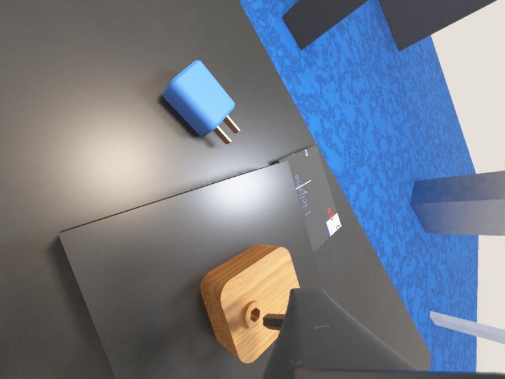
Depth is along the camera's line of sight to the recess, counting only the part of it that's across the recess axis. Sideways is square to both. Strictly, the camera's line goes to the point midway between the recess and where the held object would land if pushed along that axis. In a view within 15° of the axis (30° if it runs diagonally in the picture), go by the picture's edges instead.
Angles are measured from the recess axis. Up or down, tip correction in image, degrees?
Up 11°
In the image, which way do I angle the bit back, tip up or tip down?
Tip up
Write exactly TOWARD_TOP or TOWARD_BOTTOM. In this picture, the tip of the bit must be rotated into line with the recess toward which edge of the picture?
TOWARD_TOP
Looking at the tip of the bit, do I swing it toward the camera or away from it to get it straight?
Toward
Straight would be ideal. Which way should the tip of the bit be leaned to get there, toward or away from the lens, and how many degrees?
Toward the lens, 15°
